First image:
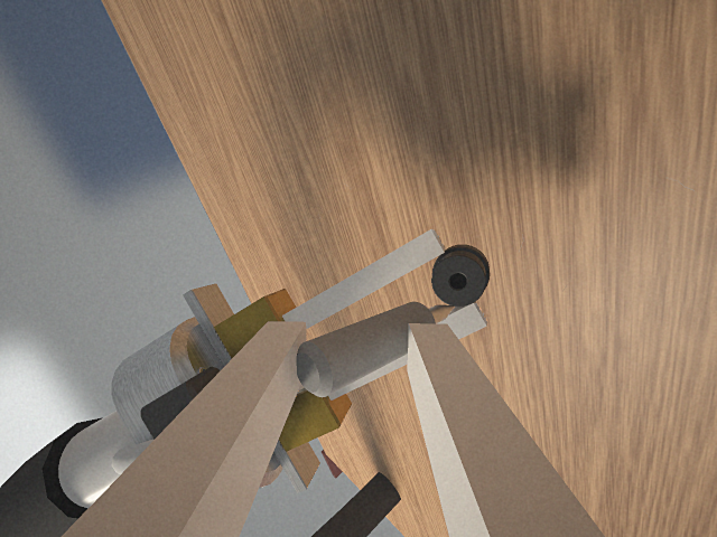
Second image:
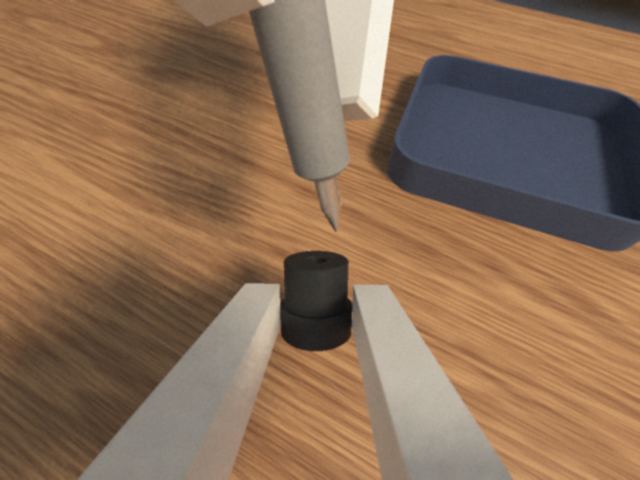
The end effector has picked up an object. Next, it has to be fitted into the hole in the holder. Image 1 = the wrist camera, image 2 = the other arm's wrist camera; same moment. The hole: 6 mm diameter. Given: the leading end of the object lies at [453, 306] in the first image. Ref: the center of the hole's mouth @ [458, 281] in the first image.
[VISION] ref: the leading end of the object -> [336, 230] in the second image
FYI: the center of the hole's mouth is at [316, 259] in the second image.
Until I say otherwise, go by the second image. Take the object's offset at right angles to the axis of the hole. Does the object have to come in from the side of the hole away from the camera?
No
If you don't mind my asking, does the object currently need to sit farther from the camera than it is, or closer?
farther
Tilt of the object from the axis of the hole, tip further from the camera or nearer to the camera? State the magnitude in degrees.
25° further
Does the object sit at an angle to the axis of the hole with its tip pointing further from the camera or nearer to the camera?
further
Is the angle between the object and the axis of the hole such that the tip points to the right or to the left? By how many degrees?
11° right
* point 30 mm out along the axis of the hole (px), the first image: [451, 302]
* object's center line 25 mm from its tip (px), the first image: [407, 327]
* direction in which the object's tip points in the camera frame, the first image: [0.72, -0.19, 0.67]
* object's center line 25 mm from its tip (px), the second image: [317, 144]
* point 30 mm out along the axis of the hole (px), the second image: [316, 153]
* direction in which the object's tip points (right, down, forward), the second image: [0.20, 0.74, 0.64]
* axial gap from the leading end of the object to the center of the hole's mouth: 9.6 mm
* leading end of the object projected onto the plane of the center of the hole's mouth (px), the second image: [335, 264]
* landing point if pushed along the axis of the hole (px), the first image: [455, 299]
